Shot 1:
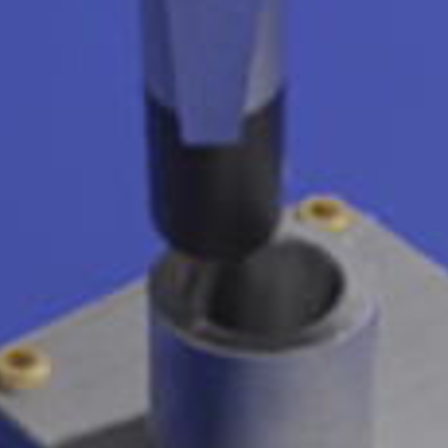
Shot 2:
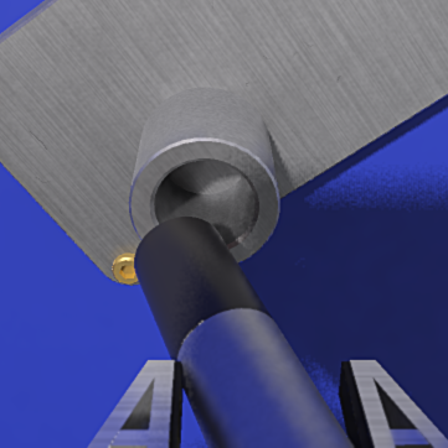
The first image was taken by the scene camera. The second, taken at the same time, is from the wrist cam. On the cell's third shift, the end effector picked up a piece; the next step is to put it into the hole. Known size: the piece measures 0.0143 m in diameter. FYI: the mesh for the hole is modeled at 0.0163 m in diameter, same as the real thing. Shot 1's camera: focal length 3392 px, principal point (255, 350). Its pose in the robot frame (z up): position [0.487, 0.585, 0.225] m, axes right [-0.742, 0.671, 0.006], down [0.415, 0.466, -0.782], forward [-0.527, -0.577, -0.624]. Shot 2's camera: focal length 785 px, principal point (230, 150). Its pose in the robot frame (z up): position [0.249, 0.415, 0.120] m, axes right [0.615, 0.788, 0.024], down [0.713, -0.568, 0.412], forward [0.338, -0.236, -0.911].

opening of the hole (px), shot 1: (262, 282)
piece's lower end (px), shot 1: (216, 207)
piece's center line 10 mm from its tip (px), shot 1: (215, 149)
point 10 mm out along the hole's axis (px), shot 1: (263, 204)
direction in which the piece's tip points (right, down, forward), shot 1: [0.00, 0.55, 0.84]
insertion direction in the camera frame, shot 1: [-0.01, 0.78, 0.62]
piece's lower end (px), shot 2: (178, 255)
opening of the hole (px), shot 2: (204, 208)
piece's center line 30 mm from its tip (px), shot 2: (245, 384)
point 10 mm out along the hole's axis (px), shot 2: (204, 239)
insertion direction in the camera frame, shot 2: [-0.02, -0.41, 0.91]
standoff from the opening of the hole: 6.9 mm
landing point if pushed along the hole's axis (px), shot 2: (180, 232)
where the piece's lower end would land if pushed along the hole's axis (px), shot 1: (216, 260)
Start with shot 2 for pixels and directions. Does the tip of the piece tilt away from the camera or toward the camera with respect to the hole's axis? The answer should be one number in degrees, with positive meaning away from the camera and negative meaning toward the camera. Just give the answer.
-0.7
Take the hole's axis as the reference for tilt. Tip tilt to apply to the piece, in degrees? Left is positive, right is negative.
-18.0°
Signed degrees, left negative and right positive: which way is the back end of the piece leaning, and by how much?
+18.0°
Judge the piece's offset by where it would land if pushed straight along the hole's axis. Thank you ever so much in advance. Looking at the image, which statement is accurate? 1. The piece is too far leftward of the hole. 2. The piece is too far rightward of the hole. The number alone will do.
1
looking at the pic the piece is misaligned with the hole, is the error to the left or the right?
to the left
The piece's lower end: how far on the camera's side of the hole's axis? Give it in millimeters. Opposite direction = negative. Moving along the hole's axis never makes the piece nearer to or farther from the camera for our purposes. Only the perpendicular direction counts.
-4.8
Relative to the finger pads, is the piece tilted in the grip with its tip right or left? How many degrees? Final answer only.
left, 18.0 degrees
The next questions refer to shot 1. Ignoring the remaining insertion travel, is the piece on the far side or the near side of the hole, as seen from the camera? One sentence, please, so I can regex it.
It is on the far side.
